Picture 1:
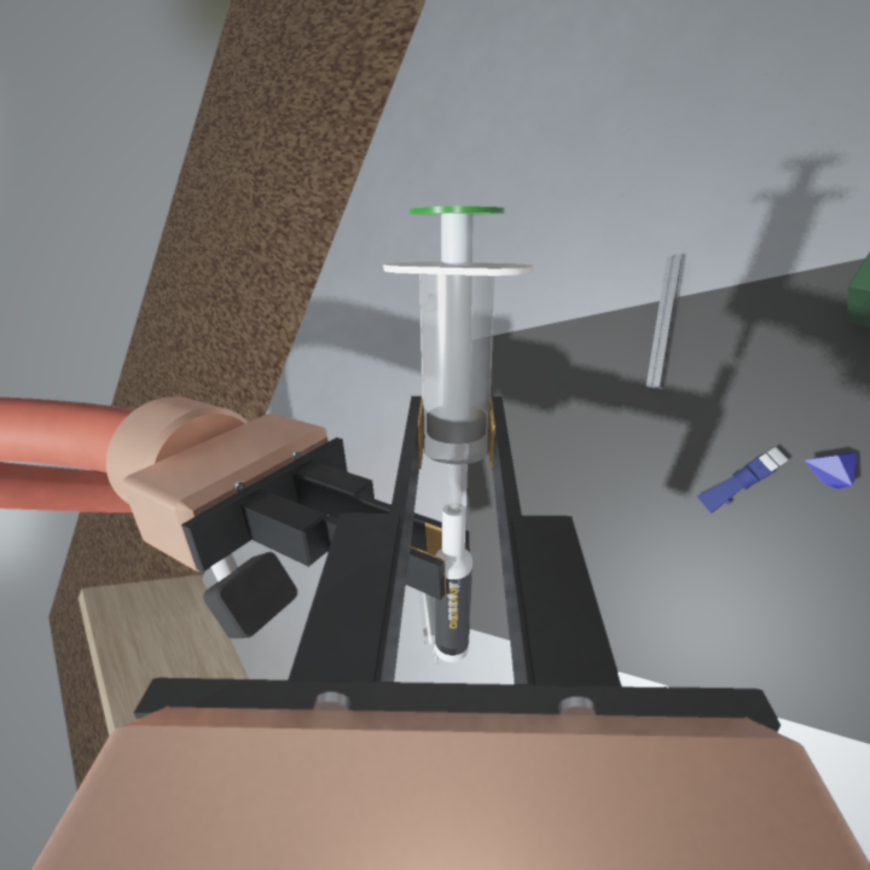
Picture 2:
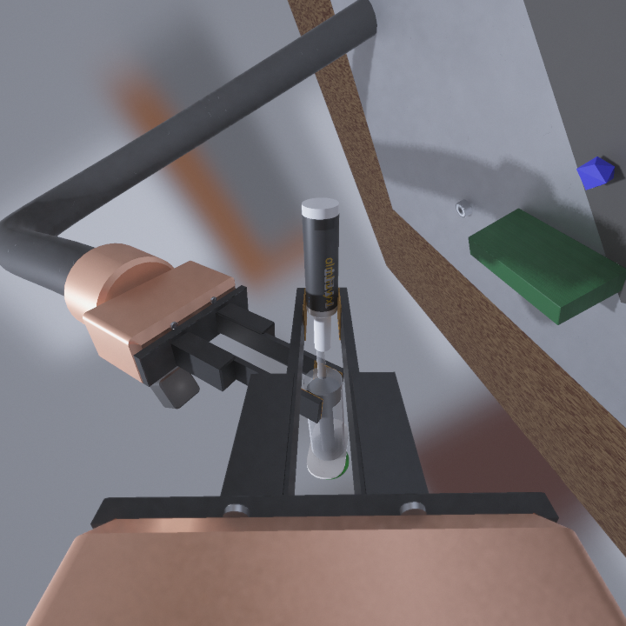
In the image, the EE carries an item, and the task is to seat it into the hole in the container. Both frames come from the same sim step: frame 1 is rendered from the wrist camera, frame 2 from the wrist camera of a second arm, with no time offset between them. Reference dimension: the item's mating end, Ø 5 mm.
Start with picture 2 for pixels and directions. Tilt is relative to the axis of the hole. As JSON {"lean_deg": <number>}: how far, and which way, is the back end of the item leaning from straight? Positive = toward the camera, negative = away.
{"lean_deg": 2}
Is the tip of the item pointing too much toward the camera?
No
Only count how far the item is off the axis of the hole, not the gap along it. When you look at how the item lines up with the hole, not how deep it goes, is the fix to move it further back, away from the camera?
No
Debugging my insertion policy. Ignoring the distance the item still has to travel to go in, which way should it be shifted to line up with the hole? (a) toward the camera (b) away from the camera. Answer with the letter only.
a
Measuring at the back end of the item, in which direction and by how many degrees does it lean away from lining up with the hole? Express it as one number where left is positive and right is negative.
-3°
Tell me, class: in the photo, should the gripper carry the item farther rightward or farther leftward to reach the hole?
It should carry it farther rightward.
